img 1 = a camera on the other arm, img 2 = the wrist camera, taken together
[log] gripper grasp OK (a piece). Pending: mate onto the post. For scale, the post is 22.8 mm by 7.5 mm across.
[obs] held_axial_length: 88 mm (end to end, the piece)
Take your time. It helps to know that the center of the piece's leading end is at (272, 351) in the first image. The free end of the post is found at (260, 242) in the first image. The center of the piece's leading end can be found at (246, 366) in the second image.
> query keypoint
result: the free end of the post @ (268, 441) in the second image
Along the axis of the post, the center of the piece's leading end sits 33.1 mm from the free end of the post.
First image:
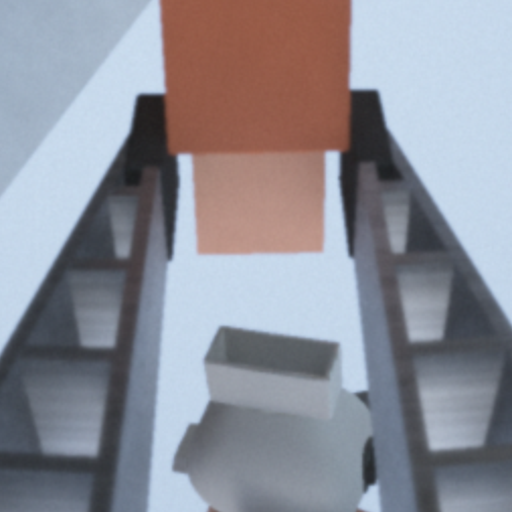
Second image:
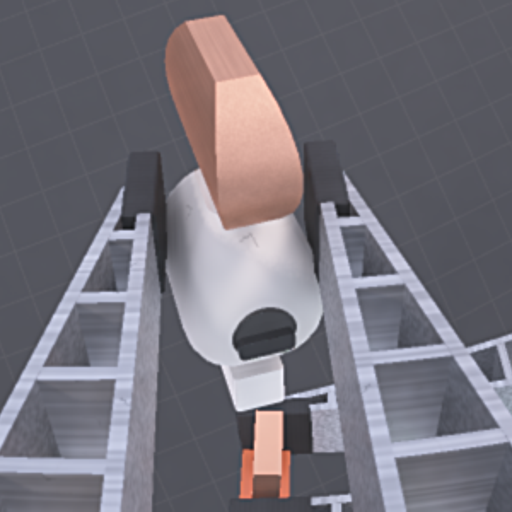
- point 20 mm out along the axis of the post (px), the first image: (261, 325)
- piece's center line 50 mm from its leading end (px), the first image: (286, 491)
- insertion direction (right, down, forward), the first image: [-0.03, -0.93, -0.37]
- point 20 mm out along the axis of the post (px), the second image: (271, 395)
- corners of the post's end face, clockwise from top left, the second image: (256, 410), (282, 411), (281, 474), (253, 474)
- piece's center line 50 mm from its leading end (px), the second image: (233, 211)
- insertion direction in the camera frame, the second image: [0.01, 0.91, 0.41]
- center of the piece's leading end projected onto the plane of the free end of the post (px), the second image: (243, 446)
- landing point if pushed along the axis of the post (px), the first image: (271, 221)
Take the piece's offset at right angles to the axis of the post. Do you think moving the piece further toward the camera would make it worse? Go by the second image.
Yes
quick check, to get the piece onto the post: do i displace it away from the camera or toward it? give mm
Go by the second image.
away from the camera, 2.1 mm
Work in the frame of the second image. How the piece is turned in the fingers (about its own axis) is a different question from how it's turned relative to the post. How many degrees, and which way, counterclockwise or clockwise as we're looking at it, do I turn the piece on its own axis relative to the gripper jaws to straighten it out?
13 degrees clockwise
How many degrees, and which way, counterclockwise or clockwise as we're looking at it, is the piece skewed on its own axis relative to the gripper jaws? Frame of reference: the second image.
13 degrees counterclockwise
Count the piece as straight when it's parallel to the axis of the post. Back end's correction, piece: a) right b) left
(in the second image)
a
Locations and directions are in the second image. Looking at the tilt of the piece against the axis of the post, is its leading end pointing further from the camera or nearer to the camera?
further
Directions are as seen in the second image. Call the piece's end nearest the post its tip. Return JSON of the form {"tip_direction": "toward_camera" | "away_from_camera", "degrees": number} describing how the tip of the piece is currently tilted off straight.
{"tip_direction": "away_from_camera", "degrees": 4}
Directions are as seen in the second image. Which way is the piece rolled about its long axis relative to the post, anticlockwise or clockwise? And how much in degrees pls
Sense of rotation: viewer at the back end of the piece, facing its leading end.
anticlockwise, 17°
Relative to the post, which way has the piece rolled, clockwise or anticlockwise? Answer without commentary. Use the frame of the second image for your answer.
anticlockwise
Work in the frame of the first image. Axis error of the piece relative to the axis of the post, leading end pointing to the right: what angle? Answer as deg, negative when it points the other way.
-4
